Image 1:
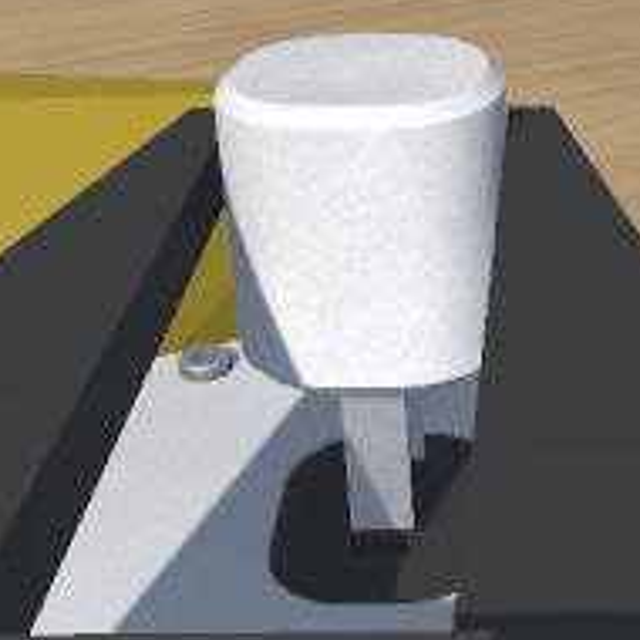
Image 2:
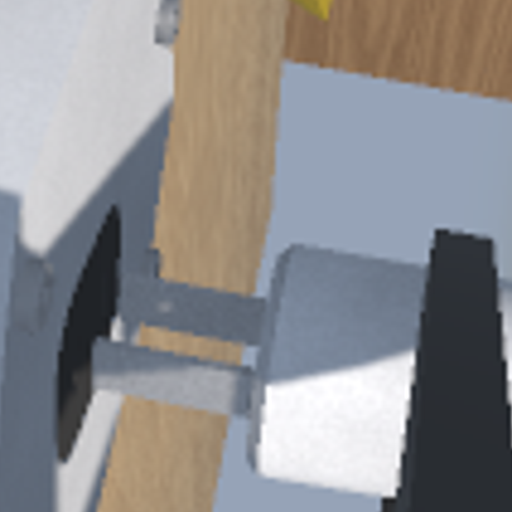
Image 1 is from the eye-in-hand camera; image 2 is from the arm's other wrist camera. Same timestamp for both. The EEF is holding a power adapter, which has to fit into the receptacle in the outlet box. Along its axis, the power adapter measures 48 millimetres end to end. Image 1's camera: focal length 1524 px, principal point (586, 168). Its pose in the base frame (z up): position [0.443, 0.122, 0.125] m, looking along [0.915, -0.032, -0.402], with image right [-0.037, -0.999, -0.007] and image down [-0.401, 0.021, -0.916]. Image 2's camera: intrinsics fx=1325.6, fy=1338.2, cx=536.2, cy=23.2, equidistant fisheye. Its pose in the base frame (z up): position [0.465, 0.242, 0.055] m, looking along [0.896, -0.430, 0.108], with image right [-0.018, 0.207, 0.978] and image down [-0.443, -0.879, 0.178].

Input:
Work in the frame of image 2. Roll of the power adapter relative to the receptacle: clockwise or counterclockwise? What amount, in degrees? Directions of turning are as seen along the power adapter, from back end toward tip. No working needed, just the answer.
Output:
clockwise, 2°
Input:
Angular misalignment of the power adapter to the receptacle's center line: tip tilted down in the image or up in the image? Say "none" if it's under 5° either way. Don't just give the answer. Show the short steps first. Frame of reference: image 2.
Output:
Tip at (105, 327)
30 mm back along its center line: (359, 375)
If it were straight, that would be at (359, 375)
The difference has a component of 0.0 px up in the image
At about 8.66 px/mm, that's 0.0 / 8.66 = 0.0 mm
Its back end leans asin(0.0 / 30) = 0° that way
=> none
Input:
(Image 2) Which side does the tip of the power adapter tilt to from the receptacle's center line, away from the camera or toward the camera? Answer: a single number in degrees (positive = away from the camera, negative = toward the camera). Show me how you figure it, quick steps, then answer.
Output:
If it were straight, the power adapter would be seen about 80° from end-on
It's seen about 80° from end-on
Its back end leans 80 - 80 = 0°
=> 0
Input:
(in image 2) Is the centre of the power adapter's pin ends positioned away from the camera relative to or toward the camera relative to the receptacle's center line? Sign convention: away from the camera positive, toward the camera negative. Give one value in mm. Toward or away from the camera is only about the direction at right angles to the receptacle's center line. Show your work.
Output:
Image 2: tip at (105, 327), receptacle at (90, 332)
Image 1: tip at (390, 491), receptacle at (390, 510)
Let g be the gap along the axis, d the offset away from image 2's camera, and s the offset downward in image 2
s ≈ -0.9 mm
In image 2 it looks 1.7 mm out along the axis: 0.98 g + 0.18 d = 1.7
In image 1 it looks 0.1 mm across the axis (right is positive): 0.75 d + 0.66 s = 0.1
Solving: g = 1.6 mm, d = 0.9 mm
=> 0.9
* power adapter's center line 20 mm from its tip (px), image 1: (378, 328)
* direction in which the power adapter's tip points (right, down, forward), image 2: [-0.98, -0.18, -0.11]
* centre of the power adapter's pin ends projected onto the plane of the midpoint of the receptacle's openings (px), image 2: (92, 325)
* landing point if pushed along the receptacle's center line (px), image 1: (391, 503)
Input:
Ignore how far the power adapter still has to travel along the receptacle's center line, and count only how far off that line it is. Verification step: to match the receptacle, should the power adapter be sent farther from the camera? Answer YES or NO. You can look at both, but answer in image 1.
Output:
NO
